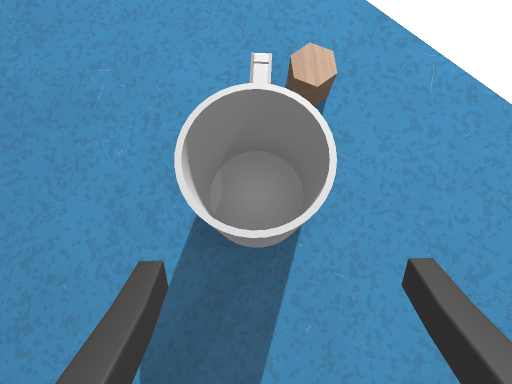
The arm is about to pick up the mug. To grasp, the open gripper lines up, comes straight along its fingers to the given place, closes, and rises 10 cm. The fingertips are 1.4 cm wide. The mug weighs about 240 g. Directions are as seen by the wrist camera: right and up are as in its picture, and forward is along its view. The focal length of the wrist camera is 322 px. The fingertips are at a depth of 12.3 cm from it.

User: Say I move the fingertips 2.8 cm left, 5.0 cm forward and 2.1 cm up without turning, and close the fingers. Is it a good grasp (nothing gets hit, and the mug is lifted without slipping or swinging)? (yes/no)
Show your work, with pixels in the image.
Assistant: Open fingertips: (139, 212) and (308, 210)
Their height above the table: 7.8 cm
Way in: a finger hits the mug at (313, 211).
Answer: no

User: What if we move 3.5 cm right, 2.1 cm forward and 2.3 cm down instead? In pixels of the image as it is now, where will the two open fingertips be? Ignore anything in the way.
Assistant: (257, 313) and (461, 311)

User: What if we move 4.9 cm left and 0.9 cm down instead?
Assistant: (37, 299) and (275, 297)

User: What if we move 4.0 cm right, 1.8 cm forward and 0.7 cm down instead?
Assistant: (268, 281) and (476, 279)

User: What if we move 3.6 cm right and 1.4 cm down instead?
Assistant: (260, 310) and (498, 308)

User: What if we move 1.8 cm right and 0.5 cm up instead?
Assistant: (214, 262) and (452, 260)

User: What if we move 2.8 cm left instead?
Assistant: (91, 275) and (330, 272)

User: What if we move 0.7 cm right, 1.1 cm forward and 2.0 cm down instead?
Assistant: (189, 316) and (408, 314)

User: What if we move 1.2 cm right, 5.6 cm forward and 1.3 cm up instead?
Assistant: (216, 226) and (380, 224)
